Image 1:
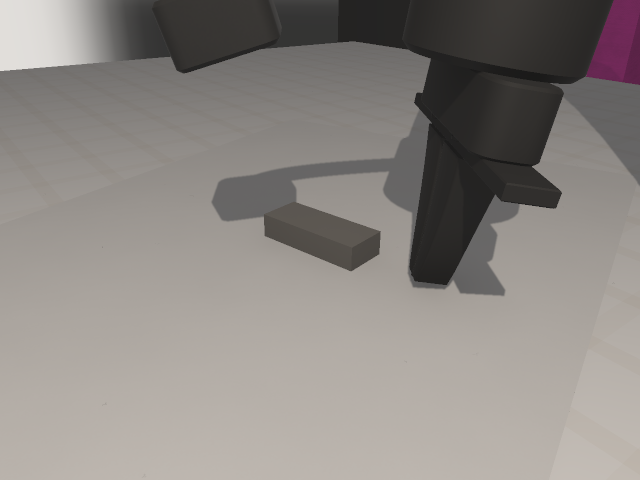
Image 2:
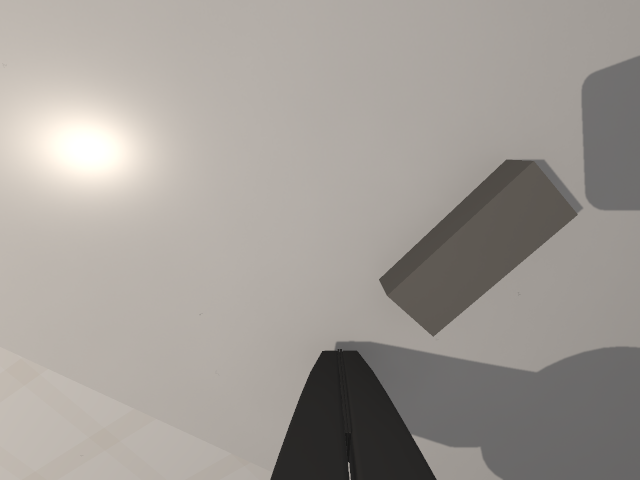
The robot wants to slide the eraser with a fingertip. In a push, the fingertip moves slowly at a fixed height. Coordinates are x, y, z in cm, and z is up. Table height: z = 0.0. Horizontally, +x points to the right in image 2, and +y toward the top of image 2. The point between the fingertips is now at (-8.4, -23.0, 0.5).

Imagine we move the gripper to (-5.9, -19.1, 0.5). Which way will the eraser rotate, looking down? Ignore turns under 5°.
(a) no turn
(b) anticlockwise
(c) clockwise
c

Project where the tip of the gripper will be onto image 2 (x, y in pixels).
(410, 271)

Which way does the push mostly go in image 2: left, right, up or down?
up

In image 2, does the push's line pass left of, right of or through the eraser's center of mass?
Left of it
